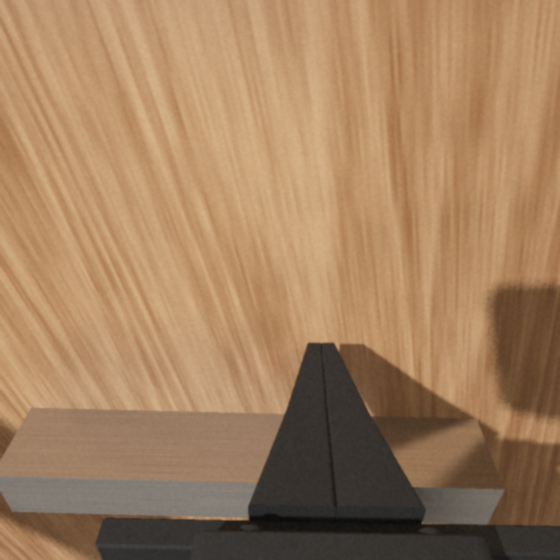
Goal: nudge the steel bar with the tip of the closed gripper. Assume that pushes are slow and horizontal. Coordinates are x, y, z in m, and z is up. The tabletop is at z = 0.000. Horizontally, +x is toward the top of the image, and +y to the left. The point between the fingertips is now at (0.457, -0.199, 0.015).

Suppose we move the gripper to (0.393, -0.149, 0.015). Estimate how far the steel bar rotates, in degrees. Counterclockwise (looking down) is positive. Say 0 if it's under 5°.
13

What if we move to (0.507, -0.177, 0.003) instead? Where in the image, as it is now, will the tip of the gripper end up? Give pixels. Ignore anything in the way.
(243, 183)
